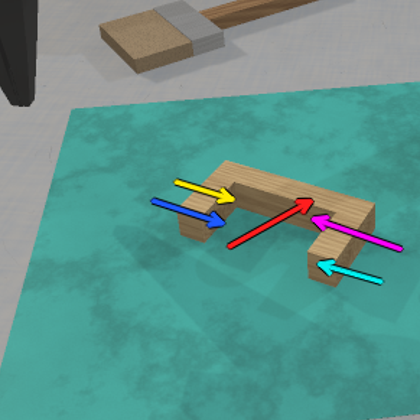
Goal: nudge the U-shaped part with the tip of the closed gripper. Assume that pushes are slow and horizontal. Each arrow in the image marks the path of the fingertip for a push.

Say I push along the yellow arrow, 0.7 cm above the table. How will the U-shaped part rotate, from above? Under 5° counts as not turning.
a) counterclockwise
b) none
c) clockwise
b
